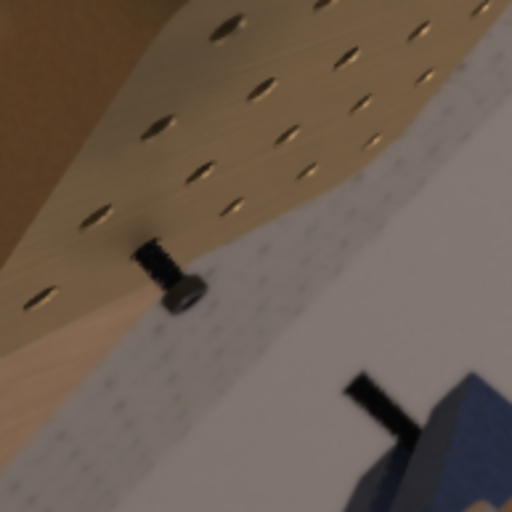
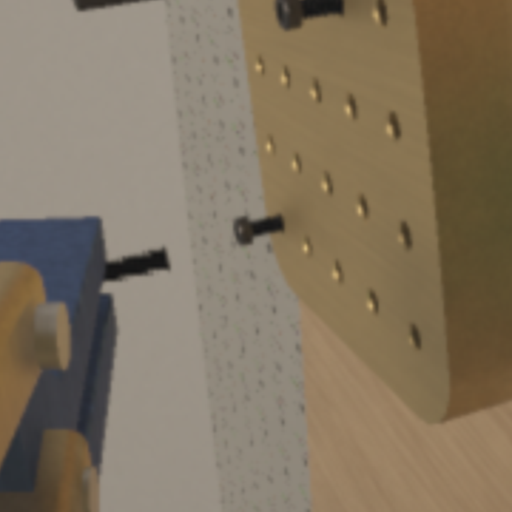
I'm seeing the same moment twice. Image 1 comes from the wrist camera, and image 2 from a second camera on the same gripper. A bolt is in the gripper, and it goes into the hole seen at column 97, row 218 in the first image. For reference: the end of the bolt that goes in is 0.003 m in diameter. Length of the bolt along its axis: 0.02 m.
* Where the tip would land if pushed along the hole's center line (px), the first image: (147, 151)
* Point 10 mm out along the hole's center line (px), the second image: (308, 143)
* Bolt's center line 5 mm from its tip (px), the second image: (122, 268)
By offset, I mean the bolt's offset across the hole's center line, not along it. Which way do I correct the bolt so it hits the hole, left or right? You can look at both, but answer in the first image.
left
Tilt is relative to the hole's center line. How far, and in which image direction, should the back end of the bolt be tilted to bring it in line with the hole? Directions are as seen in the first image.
5° to the left
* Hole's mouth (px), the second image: (393, 125)
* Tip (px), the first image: (352, 380)
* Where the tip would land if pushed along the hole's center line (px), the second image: (399, 206)
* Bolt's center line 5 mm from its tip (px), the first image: (395, 420)
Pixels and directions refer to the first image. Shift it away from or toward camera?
Away
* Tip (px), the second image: (167, 258)
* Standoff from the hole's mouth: 26.8 mm
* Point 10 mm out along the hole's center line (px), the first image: (170, 300)
